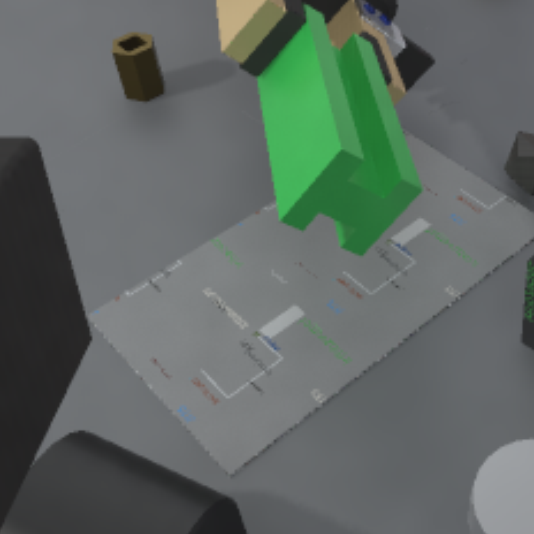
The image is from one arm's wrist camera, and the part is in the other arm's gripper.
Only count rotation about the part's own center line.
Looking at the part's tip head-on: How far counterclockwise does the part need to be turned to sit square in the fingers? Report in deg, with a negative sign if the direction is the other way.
-4
